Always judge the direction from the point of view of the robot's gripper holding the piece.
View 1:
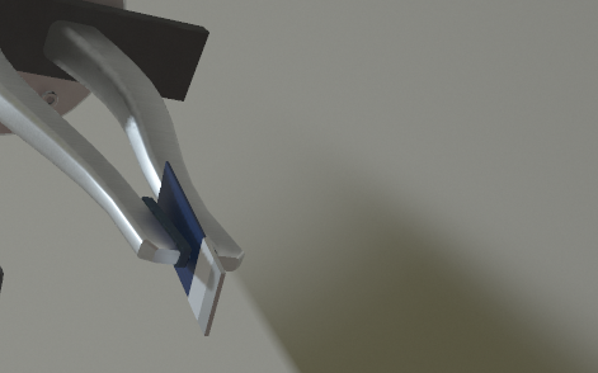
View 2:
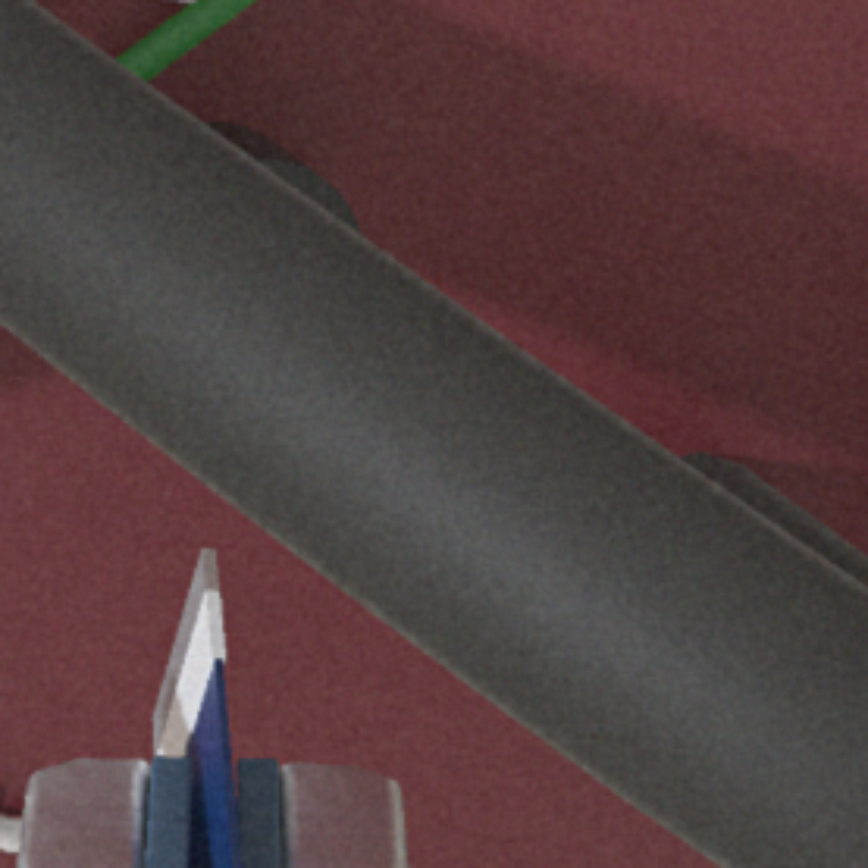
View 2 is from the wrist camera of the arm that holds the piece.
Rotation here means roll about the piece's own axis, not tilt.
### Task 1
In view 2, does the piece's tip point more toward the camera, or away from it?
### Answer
Away
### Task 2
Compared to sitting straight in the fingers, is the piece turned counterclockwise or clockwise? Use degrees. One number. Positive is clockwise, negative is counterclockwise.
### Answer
+13
